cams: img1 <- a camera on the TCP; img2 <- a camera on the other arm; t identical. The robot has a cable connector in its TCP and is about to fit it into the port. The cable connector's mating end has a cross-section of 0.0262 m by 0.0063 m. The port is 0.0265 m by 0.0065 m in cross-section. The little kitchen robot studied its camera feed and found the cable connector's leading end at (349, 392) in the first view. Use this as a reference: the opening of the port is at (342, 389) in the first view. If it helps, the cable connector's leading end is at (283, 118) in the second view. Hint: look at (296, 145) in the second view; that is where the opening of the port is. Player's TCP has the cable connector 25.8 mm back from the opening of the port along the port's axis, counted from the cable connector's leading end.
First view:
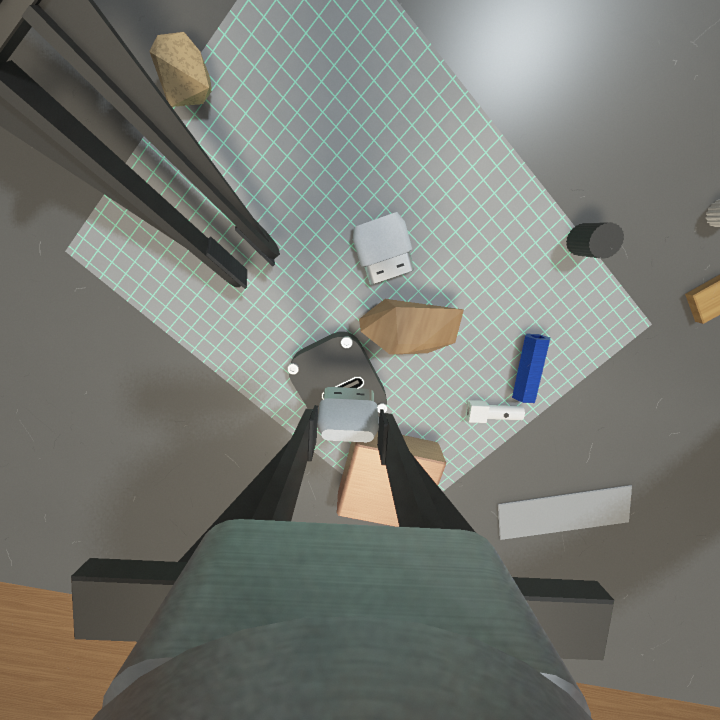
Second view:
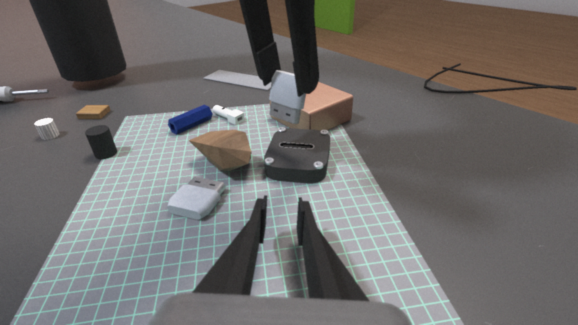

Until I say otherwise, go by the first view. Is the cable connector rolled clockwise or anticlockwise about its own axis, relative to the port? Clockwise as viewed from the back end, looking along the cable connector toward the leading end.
Clockwise
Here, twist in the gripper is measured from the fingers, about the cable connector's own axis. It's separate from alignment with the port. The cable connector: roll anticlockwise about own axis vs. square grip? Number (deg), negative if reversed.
0
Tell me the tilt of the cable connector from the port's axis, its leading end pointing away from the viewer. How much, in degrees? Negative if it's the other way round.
-16
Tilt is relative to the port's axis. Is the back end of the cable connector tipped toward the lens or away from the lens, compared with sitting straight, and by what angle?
Away from the lens, 16°
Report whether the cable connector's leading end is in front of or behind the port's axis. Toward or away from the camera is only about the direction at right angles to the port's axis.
In front
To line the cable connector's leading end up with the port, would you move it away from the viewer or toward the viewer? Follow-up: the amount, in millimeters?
9.6 mm away
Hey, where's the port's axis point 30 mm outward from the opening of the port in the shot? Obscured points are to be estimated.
(341, 411)
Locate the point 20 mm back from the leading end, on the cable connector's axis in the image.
(348, 418)
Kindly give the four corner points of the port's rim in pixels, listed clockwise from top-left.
(321, 394), (359, 375), (364, 384), (326, 402)
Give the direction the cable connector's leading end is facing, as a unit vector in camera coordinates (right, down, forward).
[0.00, -0.59, 0.81]
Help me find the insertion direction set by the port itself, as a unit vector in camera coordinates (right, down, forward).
[0.00, -0.34, 0.94]
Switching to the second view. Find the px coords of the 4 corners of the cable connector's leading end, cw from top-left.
(267, 114), (273, 113), (300, 123), (294, 124)
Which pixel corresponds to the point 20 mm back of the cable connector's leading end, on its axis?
(287, 91)
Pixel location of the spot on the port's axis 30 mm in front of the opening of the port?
(296, 110)
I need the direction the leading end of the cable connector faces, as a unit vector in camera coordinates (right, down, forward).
[-0.15, 0.92, 0.37]
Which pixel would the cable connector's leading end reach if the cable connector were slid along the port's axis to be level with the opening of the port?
(284, 149)
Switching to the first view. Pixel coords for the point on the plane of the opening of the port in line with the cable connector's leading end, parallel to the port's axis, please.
(349, 374)
